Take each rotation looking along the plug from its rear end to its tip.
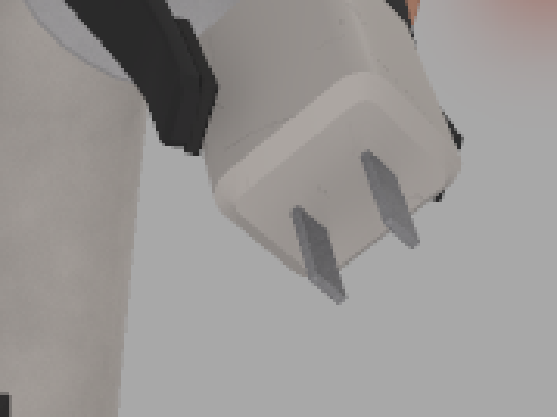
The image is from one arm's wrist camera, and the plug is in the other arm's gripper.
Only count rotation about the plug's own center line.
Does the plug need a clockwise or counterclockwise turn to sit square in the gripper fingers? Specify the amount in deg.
31 degrees clockwise
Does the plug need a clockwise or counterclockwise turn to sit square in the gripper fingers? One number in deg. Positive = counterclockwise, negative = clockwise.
-31
